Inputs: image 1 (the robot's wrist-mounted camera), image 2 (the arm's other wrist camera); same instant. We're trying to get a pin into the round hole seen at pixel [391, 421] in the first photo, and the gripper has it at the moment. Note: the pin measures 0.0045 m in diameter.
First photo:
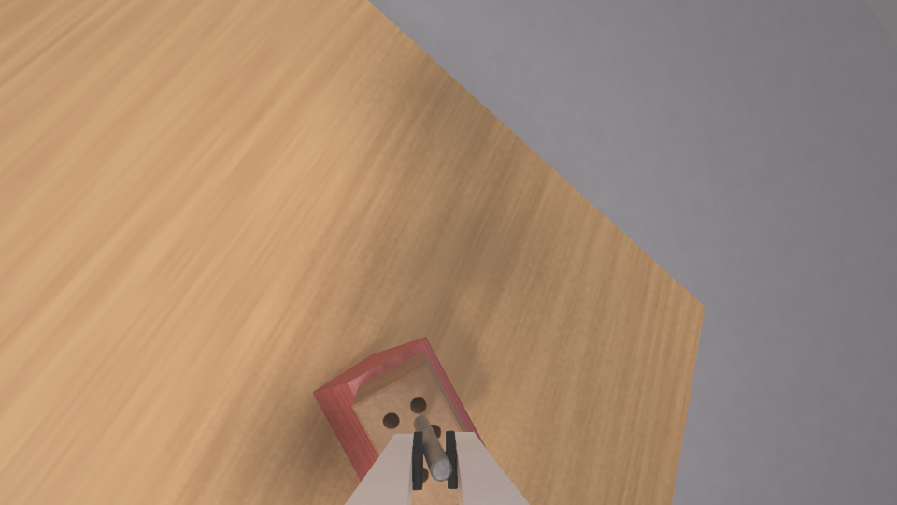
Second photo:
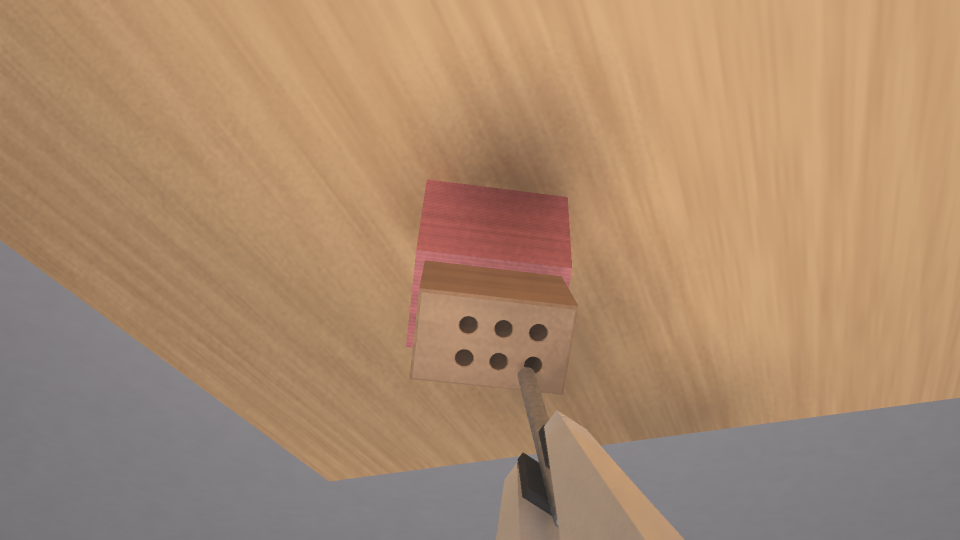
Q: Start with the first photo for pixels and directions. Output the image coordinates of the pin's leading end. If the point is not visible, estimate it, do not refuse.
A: (421, 423)
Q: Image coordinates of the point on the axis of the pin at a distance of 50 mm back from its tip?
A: (439, 466)
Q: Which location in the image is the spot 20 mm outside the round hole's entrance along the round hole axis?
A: (389, 440)
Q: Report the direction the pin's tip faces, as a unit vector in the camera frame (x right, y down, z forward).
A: [-0.13, 0.10, 0.99]
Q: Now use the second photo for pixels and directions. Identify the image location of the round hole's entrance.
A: (538, 332)
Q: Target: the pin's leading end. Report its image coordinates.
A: (525, 374)
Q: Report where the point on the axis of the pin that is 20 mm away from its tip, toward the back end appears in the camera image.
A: (537, 417)
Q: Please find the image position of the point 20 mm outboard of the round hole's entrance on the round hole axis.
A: (548, 362)
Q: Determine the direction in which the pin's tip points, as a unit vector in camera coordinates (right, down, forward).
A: [-0.08, -0.34, 0.94]
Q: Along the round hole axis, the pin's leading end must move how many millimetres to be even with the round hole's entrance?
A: 9 mm
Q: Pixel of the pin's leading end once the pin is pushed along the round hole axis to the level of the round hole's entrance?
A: (522, 361)
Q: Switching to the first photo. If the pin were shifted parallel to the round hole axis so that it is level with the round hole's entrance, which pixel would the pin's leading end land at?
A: (420, 415)
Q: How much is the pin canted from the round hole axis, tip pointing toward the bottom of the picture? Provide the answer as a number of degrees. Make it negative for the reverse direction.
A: +4.7
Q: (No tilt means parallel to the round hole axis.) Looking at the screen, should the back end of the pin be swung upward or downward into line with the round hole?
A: downward
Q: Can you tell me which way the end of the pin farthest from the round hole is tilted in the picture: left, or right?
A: Right
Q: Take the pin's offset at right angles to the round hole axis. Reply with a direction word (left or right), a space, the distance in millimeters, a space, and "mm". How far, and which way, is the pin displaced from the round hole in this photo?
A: right 9 mm
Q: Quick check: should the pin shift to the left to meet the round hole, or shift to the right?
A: It should shift to the left.
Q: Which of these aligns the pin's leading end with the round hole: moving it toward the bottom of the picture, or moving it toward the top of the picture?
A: Down
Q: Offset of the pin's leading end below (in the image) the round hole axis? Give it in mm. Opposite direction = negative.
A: -1
